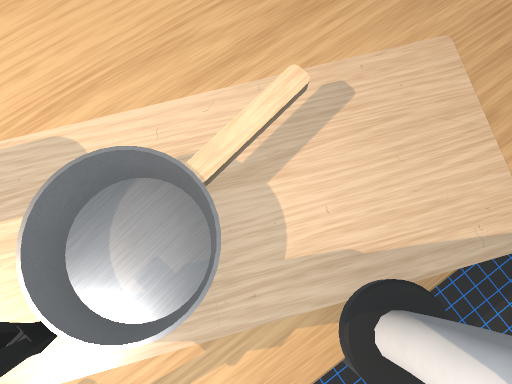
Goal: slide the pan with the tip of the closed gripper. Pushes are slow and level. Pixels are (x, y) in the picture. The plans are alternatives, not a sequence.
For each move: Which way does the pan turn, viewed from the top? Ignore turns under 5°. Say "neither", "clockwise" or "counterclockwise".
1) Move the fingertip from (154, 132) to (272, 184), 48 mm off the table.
clockwise
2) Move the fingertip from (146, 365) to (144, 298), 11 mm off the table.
neither
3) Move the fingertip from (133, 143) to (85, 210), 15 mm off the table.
counterclockwise
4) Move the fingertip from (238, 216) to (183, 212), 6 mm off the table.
counterclockwise
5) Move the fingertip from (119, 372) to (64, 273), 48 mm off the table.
clockwise
